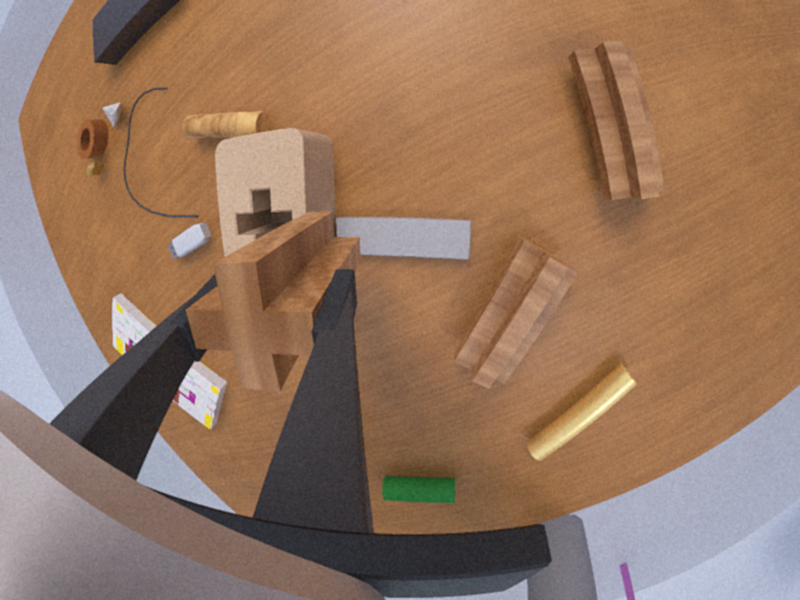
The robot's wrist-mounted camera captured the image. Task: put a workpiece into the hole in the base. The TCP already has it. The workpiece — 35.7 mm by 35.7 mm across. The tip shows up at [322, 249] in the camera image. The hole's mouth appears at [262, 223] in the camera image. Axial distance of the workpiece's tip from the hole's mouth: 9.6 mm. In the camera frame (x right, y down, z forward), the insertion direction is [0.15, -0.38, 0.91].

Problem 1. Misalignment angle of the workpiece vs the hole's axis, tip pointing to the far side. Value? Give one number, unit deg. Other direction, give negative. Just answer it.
7
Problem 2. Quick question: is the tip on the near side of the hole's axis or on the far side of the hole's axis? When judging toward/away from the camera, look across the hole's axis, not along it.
Near side
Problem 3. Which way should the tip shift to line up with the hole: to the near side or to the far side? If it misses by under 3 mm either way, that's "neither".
Far side
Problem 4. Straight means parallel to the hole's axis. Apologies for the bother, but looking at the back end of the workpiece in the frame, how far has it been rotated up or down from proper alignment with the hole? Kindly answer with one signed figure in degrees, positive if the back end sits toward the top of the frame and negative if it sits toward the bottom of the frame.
-3°
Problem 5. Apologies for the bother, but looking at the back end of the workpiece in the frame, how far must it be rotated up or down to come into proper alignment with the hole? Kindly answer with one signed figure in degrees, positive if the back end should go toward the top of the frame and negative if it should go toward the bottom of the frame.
+3°
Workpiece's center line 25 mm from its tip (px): [307, 265]
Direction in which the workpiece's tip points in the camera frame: [0.01, -0.39, 0.92]
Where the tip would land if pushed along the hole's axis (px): [329, 244]
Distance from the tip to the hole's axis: 40 mm
